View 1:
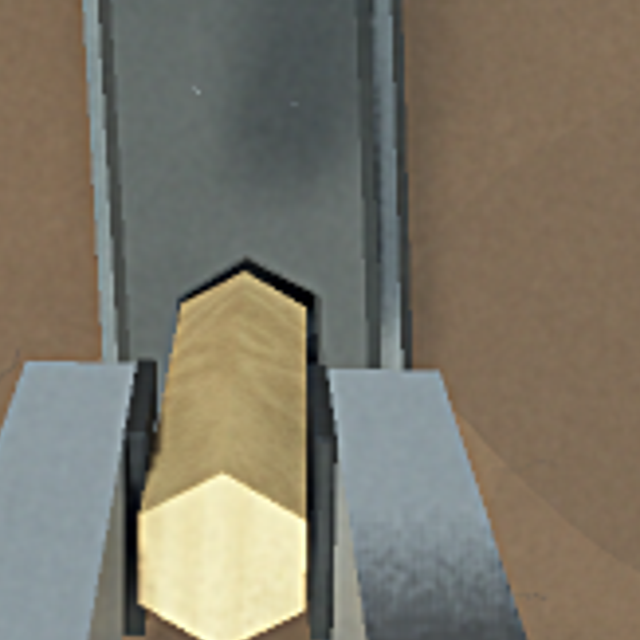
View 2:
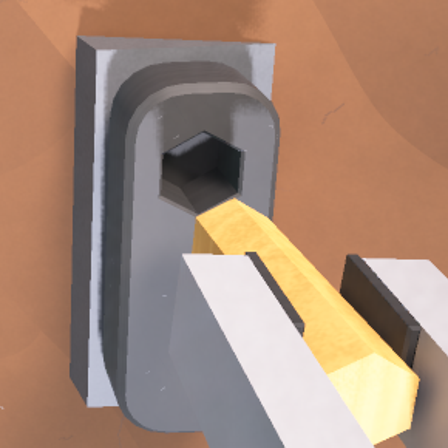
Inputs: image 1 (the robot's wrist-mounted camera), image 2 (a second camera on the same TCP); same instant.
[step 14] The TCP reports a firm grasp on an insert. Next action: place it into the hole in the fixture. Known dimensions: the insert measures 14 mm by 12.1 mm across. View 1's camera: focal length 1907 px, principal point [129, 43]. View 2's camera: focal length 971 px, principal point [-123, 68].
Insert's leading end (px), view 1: [243, 340]
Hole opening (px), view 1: [249, 335]
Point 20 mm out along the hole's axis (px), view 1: [247, 402]
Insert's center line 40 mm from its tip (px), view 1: [225, 524]
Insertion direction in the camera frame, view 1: [0.07, -0.17, 0.98]
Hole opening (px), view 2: [201, 175]
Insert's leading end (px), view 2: [229, 236]
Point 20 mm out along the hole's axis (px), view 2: [239, 225]
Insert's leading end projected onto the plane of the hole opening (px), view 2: [201, 197]
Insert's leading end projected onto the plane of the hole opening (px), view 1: [245, 293]
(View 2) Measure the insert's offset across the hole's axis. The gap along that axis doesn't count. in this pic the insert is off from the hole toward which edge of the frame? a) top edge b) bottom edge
b
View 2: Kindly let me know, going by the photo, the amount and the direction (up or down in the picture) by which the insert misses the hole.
Down, 4.5 mm
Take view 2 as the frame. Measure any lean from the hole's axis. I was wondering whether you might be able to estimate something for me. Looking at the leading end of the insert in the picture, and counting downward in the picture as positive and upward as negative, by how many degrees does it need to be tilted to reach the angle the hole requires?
-2°
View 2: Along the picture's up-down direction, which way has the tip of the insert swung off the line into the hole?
Downward
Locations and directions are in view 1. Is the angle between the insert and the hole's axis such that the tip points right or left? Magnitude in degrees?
Right, 1°
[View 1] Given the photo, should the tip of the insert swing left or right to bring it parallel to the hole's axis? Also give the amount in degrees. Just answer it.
Left, 1°
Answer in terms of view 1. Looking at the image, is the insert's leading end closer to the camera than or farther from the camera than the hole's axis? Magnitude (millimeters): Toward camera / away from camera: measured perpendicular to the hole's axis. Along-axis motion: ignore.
Closer, 4.5 mm
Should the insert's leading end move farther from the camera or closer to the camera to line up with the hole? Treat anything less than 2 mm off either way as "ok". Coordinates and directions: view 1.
Farther
